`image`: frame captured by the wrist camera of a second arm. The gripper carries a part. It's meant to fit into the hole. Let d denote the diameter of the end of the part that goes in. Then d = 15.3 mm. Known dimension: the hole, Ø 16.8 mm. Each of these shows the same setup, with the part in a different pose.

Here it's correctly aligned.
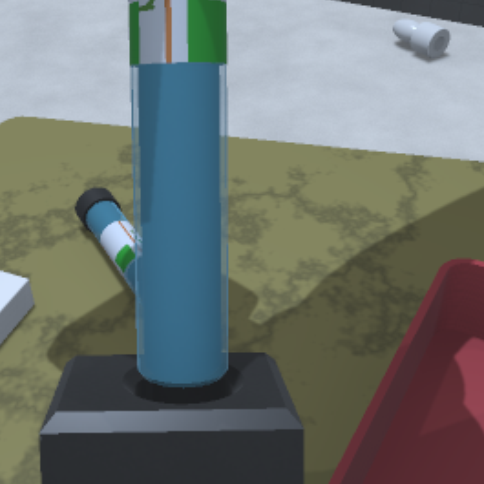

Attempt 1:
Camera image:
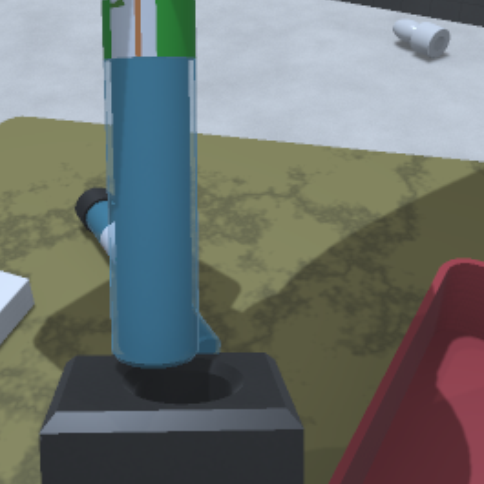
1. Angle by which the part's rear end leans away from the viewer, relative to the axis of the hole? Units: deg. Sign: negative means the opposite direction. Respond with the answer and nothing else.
0
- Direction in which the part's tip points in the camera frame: [0.02, 0.99, 0.14]

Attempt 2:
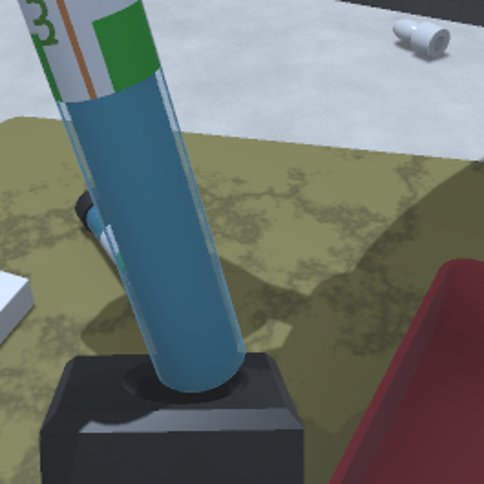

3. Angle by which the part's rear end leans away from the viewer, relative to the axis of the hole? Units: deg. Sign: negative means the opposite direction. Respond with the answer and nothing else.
-19
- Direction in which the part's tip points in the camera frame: [0.28, 0.86, 0.42]

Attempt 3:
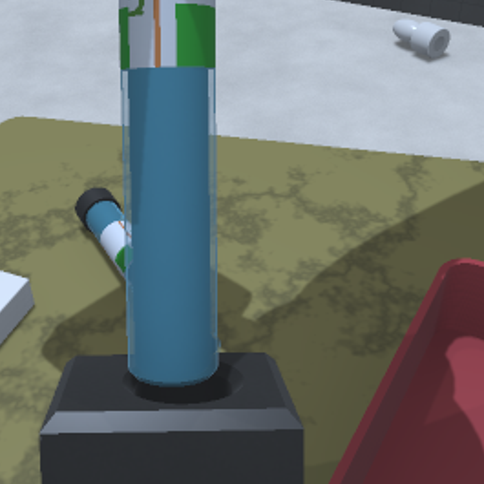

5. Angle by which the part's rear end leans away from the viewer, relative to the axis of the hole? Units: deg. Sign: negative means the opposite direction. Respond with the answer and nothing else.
0
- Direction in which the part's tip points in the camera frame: [0.02, 0.99, 0.14]
